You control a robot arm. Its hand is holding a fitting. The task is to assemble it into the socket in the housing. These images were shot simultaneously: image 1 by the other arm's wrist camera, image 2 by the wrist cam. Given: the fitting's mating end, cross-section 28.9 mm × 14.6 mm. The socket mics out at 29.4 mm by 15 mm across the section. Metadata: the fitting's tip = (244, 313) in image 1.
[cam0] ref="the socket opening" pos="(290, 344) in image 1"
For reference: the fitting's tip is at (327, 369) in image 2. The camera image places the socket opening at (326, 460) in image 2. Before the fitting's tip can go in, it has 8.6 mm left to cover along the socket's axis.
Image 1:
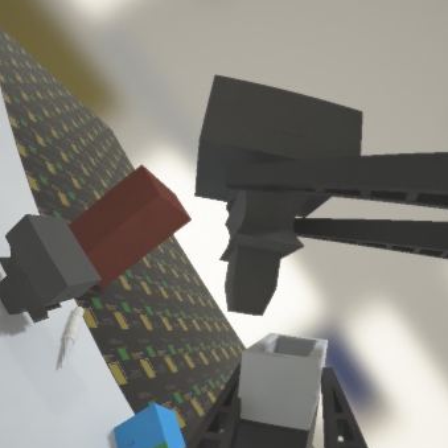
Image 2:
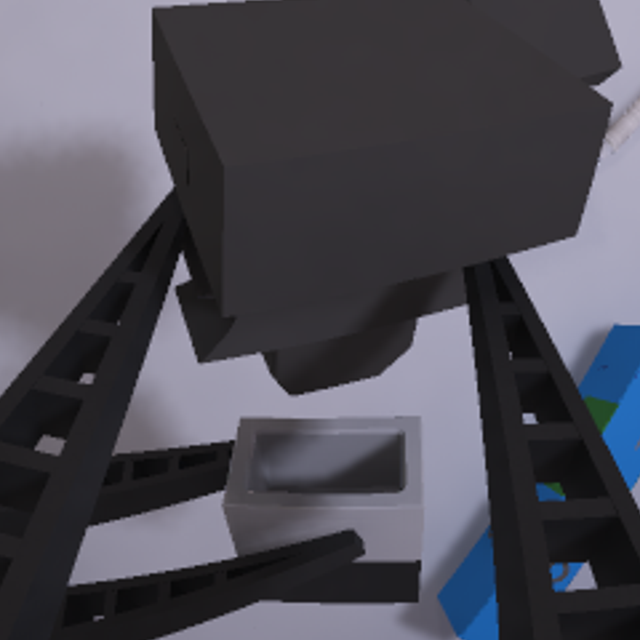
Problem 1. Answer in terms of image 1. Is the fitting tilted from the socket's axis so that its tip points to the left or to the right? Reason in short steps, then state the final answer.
Tip at (244, 313)
50 mm back along its center line: (264, 179)
If it were straight, that would be at (258, 173)
The difference has a component of 6.0 px to the right
At about 2.74 px/mm, that's 6.0 / 2.74 = 2.2 mm
Its back end leans asin(2.2 / 50) = 3° that way, so its tip points to the left
Answer: left

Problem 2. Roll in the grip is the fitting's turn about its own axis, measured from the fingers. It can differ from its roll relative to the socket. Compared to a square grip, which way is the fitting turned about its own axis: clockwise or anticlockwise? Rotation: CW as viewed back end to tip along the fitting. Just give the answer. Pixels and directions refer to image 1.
anticlockwise

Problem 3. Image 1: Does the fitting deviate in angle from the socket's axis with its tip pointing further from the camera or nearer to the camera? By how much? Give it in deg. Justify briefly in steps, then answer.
Tip at (244, 313)
50 mm back along its center line: (264, 179)
If it were straight, that would be at (258, 173)
The difference has a component of 4.8 px further from the camera
At about 0.65 px/mm, that's 4.8 / 0.65 = 7.4 mm
Its back end leans asin(7.4 / 50) = 9° that way, so its tip points nearer to the camera
Answer: nearer, 9°

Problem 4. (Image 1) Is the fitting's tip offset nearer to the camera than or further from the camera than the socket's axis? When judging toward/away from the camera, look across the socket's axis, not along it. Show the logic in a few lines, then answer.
Image 1: tip at (244, 313), socket at (290, 344)
Image 2: tip at (327, 369), socket at (326, 460)
Let g be the gap along the axis, d the offset away from image 1's camera, and s the offset to the right in image 1
s ≈ -17.2 mm
In image 1 it looks 8.9 mm out along the axis: 0.98 g + 0.2 d + 0.01 s = 8.9
In image 2 it looks 2.4 mm across the axis (right is positive): 1.0 d + 0.06 s = 2.4
Solving: g = 8.6 mm, d = 3.4 mm
Answer: further

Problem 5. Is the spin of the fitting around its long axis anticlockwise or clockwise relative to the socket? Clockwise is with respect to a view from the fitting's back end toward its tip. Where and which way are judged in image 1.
anticlockwise

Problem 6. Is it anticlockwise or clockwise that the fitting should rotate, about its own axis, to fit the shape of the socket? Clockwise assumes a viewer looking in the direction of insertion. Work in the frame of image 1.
clockwise

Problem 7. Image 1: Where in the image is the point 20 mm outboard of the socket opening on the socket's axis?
(297, 286)

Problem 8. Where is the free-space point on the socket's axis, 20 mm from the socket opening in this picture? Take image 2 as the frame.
(319, 397)

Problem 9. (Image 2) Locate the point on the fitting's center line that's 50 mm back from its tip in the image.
(353, 170)

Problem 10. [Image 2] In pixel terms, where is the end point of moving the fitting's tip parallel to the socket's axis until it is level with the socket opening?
(330, 395)

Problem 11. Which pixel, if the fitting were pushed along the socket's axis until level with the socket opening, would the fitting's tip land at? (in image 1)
(241, 337)

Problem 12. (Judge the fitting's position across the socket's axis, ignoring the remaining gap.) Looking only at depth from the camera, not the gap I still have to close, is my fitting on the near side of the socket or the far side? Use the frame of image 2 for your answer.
It's on the far side.

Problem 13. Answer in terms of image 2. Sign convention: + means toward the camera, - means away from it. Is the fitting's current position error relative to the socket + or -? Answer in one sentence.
The error is -.
